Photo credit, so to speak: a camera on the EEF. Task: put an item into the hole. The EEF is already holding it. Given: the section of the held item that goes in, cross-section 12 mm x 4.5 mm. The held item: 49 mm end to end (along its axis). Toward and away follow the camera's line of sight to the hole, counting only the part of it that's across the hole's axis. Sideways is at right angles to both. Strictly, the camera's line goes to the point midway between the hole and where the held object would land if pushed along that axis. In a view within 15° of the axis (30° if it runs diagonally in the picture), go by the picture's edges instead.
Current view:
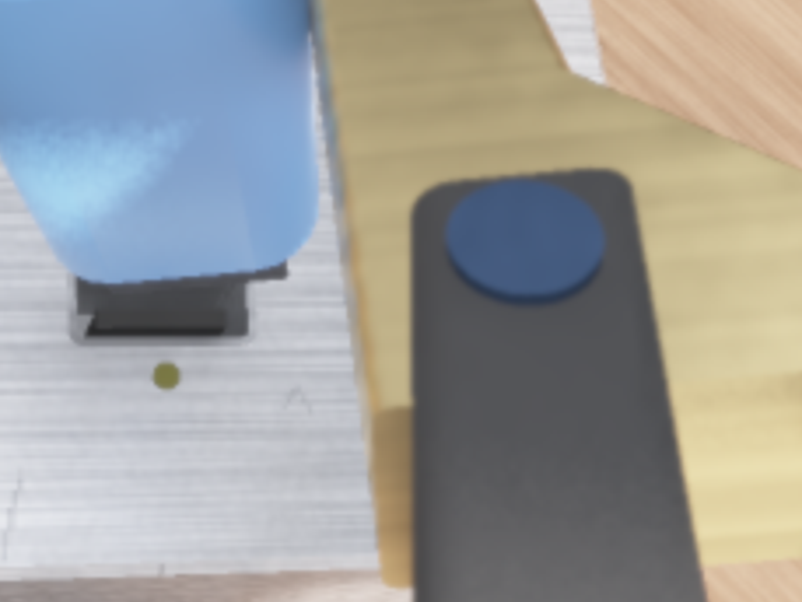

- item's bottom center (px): (197, 255)
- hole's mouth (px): (162, 303)
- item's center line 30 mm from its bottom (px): (146, 80)
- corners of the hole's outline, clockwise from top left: (75, 269), (244, 269), (249, 337), (77, 338)
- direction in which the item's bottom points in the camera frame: [0.10, 0.44, 0.89]
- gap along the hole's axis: 9 mm
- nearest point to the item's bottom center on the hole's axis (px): (184, 265)
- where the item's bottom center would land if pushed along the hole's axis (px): (175, 294)
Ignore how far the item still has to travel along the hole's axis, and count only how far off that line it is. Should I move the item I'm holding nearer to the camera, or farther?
I should move it nearer.
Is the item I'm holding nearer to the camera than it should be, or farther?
It's farther than it should be.
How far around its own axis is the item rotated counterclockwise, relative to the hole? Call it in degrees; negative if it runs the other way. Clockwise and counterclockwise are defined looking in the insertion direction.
+1
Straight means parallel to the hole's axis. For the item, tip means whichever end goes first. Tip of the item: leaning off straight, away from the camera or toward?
Away
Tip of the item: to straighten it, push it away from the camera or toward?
Toward
